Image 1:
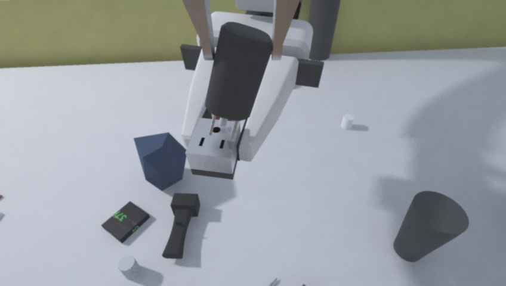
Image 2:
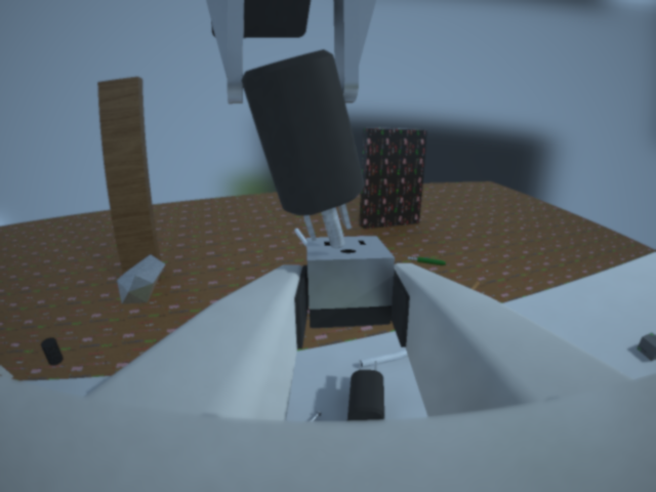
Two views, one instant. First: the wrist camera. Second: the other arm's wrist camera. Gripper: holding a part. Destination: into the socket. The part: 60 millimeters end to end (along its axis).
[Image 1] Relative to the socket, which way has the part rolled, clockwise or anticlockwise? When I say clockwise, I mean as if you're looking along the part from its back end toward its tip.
anticlockwise
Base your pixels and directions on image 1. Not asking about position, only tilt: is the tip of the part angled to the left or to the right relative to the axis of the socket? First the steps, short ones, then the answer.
Tip at [221, 129]
50 mm back along its center line: [243, 51]
If it were straight, that would be at [211, 57]
The difference has a component of 33.0 px to the right
At about 2.06 px/mm, that's 33.0 / 2.06 = 16.0 mm
Its back end leans asin(16.0 / 50) = 19° that way, so its tip points to the left
=> left
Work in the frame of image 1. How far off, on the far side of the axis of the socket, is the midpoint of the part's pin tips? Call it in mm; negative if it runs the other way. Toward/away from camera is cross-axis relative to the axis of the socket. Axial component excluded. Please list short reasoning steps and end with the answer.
Image 1: tip at [221, 129], socket at [214, 136]
Image 2: tip at [333, 237], socket at [346, 246]
Let g be the gap along the axis, d the offset away from image 1's camera, and s the offset to the right in image 1
s ≈ 5.3 mm
In image 1 it looks 3.3 mm out along the axis: 0.67 g + 0.74 d - 0.02 s = 3.3
In image 2 it looks 3.0 mm out along the axis: 0.97 g - 0.23 d - 0.12 s = 3.0
Solving: g = 4.0 mm, d = 1.0 mm
=> 1.0
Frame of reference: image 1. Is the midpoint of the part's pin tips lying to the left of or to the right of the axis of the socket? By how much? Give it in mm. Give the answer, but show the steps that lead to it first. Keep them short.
Tip at [221, 129], socket at [214, 136]
Gap along the axis ≈ 4.0 mm
Pushed straight in, it lands at [222, 134]
Its miss has a component of 8.5 px to the right
Scale that way ≈ 1.62 px/mm
Offset = 8.5 / 1.62 = 5.2 mm
=> 5.2 mm right
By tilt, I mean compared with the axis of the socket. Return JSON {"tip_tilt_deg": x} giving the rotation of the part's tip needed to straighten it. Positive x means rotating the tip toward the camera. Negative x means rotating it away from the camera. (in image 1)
{"tip_tilt_deg": -9}
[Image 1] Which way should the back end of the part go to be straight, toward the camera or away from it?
Toward the camera, by 9°.
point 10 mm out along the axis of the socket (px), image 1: [212, 125]
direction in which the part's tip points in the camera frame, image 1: [-0.28, 0.77, 0.57]
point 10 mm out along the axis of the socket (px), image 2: [346, 218]
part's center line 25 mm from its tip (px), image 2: [314, 169]
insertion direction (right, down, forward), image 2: [0.01, 0.97, 0.26]
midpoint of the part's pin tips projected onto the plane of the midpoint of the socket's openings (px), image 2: [333, 249]
